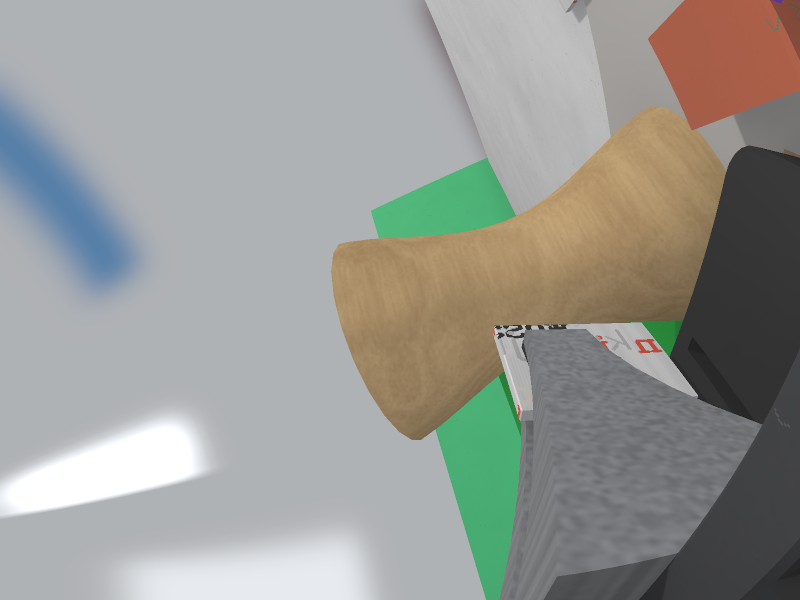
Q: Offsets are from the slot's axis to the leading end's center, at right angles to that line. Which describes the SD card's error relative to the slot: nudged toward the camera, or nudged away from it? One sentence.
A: It's nudged away from the camera.

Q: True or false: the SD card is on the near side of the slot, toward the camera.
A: False

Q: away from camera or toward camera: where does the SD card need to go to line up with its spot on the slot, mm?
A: toward camera, 6.3 mm

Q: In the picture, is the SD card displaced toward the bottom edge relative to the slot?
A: No

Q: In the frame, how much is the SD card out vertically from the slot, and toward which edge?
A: 5.2 mm, toward the top edge

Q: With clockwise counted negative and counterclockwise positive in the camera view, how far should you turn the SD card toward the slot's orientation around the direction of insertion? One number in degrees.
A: -3°

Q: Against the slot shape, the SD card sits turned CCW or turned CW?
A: CCW
